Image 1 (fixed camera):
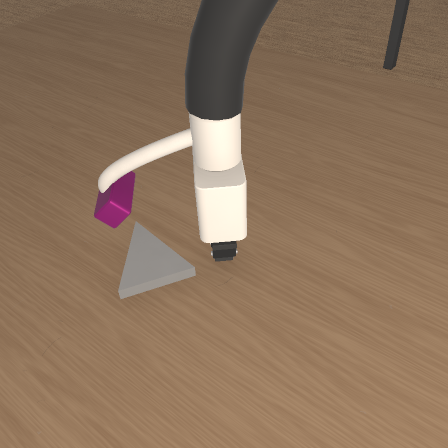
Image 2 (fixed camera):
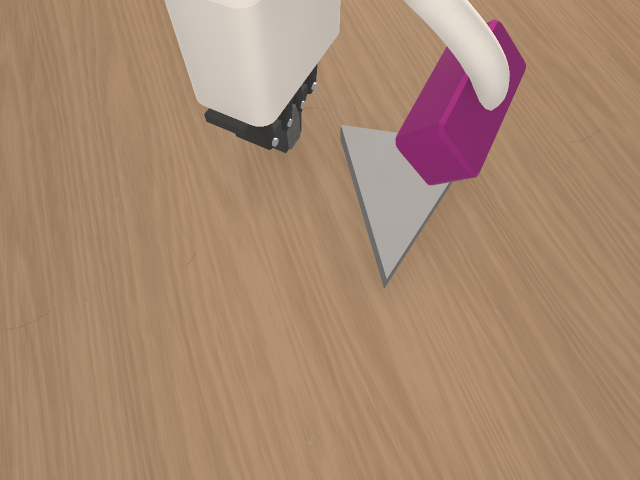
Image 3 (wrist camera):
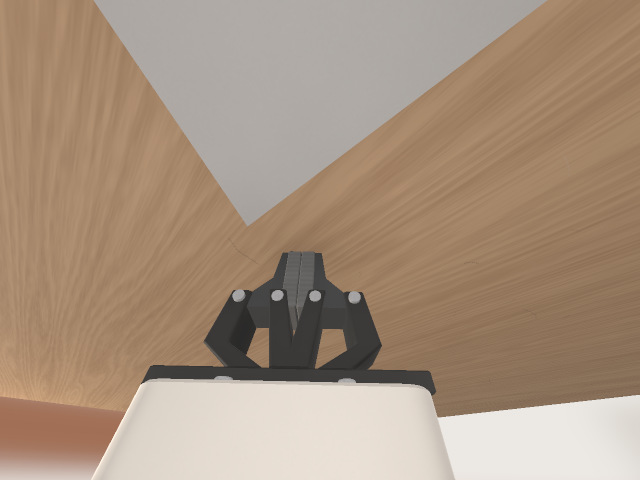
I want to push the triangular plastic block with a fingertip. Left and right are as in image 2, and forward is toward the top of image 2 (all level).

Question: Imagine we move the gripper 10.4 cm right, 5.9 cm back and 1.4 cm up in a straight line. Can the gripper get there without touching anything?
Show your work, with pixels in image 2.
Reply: Path of the gripper's tip: (280, 136) to (476, 207)
Height above the table: 0.7 cm to 2.1 cm
After 3.0 cm, a finger hits the triangular plastic block at (346, 142).
Answer: No.
